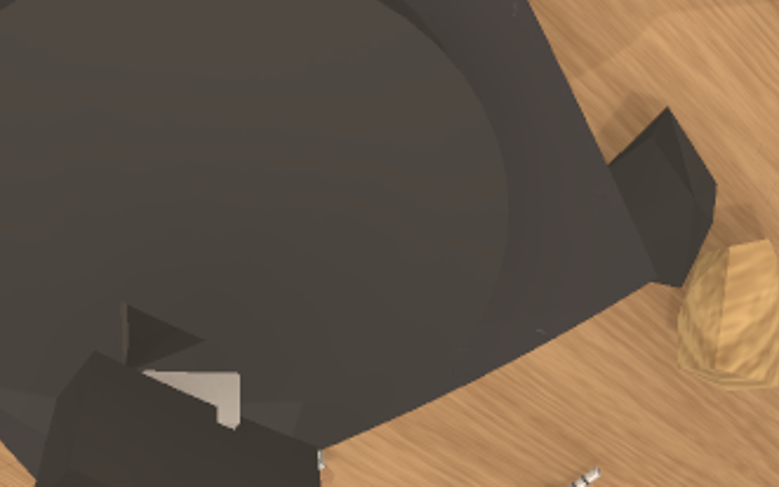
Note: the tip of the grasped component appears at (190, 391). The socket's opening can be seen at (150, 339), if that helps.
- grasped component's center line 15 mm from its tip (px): (185, 469)
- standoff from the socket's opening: 11 mm
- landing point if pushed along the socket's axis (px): (193, 341)
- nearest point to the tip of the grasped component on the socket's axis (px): (143, 388)
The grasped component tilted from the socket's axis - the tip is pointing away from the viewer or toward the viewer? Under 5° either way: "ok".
ok
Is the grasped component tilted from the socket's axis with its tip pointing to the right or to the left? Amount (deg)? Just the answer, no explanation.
0°
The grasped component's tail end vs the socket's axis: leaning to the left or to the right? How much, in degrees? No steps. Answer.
0°
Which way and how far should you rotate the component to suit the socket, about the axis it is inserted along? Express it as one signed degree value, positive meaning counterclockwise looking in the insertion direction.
-29°
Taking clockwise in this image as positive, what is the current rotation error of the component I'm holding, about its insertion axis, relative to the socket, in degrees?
-29°
